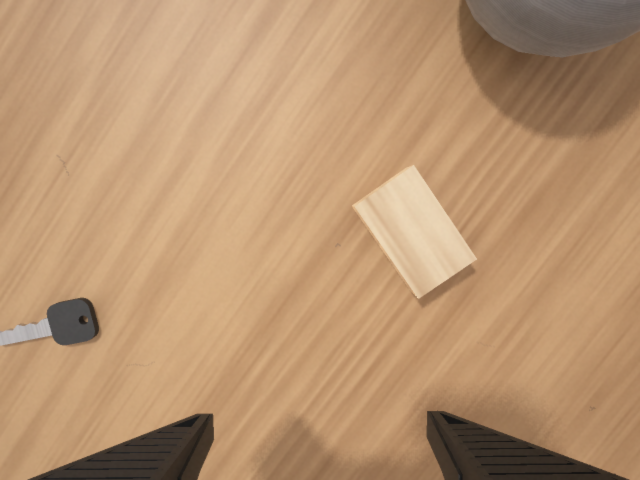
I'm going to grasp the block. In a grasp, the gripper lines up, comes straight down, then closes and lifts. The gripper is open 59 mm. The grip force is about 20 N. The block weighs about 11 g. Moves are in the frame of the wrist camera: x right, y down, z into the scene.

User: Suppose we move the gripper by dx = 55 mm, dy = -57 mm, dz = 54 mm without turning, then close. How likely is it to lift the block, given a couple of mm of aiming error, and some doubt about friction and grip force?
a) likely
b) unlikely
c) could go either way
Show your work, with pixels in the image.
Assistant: Open fingertips: (381, 227) and (524, 225)
Their height above the table: 4 mm
Way in: a finger hits the block at (383, 238).
Answer: b

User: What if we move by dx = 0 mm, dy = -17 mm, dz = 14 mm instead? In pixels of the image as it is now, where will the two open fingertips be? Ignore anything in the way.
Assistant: (225, 350) and (414, 348)

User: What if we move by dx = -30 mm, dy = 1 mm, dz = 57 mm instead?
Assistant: (177, 365) and (318, 364)

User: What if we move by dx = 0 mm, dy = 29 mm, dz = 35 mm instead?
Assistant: (238, 461) and (401, 459)
